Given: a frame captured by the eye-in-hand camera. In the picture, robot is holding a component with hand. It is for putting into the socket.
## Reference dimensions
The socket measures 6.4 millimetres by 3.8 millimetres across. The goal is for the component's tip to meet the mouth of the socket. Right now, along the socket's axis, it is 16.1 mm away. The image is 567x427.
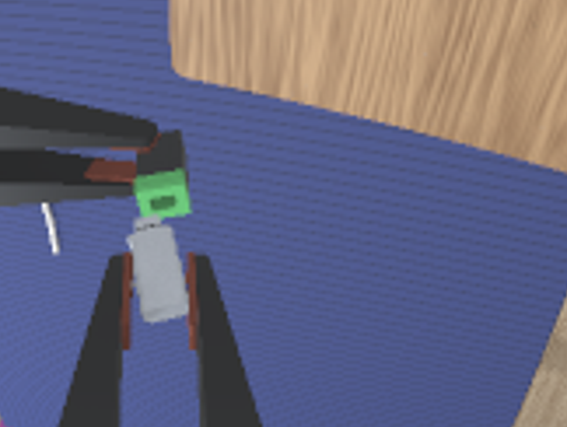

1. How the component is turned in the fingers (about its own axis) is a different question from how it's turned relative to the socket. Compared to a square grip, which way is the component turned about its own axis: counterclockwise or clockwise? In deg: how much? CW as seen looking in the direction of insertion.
Unclear from this view: somewhere between 18° clockwise and 26° counterclockwise. A closer look or another angle would help.
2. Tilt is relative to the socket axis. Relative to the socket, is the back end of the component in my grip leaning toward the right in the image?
Yes
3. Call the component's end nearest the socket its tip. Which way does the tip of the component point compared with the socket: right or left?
Left
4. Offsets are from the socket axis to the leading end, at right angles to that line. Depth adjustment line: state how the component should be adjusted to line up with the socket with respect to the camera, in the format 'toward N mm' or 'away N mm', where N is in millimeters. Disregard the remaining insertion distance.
away 7.7 mm
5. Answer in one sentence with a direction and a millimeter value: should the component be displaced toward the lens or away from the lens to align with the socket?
It should be displaced 7.7 mm away from the lens.
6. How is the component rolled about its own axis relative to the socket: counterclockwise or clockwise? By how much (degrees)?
Unclear from this view: somewhere between 11° clockwise and 33° counterclockwise. A closer look or another angle would help.
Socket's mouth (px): (163, 203)
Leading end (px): (147, 221)
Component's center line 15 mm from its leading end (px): (157, 267)
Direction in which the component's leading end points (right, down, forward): [-0.16, -0.69, 0.71]
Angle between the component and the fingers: 9°
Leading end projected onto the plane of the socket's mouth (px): (147, 177)
